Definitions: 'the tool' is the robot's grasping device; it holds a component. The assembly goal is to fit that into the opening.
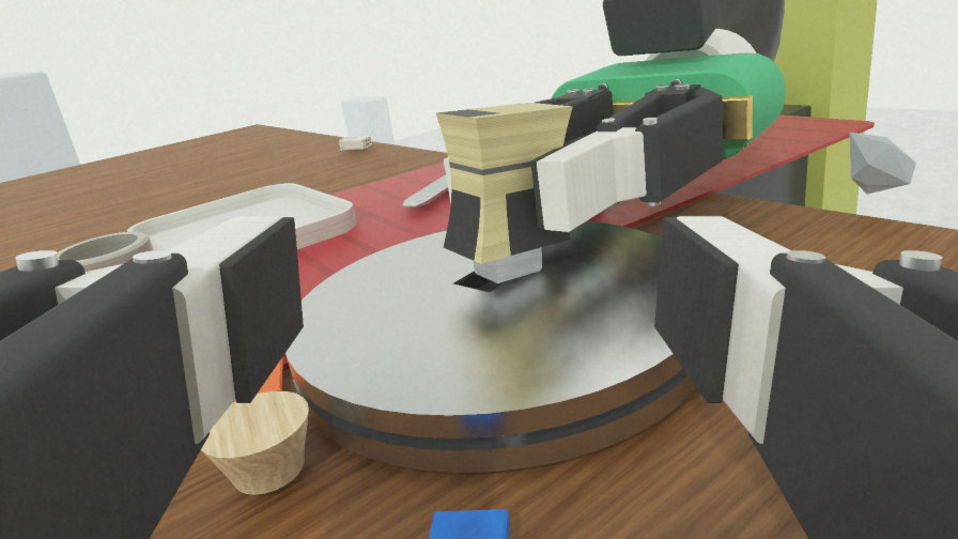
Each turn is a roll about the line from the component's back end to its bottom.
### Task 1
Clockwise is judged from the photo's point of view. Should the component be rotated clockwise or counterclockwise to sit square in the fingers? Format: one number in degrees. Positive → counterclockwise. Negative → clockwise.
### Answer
16.9

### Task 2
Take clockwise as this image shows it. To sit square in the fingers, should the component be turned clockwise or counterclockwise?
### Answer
Counterclockwise

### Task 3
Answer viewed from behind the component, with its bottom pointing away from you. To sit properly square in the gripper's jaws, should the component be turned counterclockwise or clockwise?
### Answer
Counterclockwise

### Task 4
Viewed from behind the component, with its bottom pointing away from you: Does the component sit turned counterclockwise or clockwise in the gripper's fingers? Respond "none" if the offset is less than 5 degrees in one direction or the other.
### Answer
Clockwise
